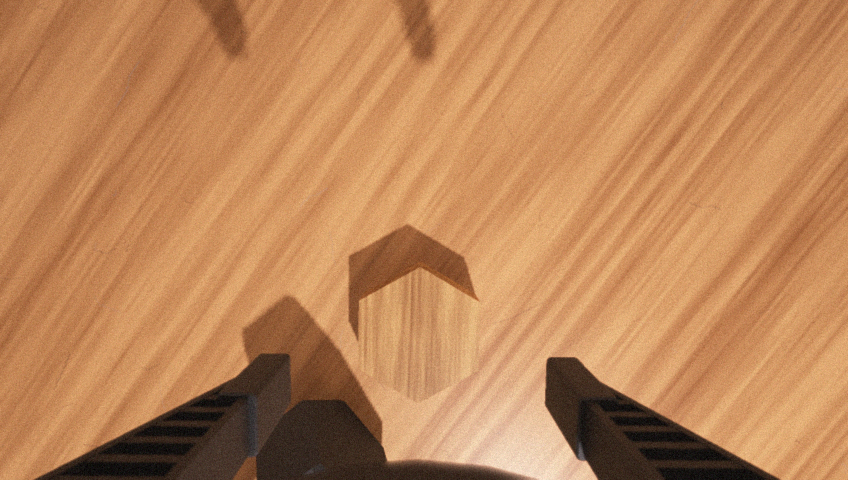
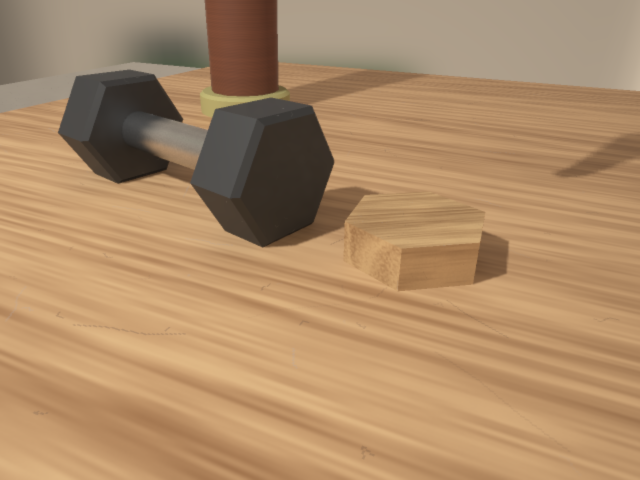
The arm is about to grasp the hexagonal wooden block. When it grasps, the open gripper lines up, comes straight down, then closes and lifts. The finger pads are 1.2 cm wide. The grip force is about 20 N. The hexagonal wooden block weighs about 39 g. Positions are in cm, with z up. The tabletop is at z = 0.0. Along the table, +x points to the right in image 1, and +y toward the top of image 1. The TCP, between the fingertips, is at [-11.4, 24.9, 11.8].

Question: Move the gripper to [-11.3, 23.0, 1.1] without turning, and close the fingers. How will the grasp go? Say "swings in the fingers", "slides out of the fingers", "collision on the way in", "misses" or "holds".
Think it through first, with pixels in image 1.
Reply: Open fingertips: [352, 332] and [489, 334]
Their height above the table: 1.1 cm
Way in: clear.
The fingers overlap it by 1.0 cm from their tips.
Width at the pads: 5.9 cm
Once gripped, the pads press on it head-on.
Weight: about 39 g
Center of mass: [419, 330], 0.1 cm horizontally from the middle of where it's gripped
The pads can hold that.
Answer: holds
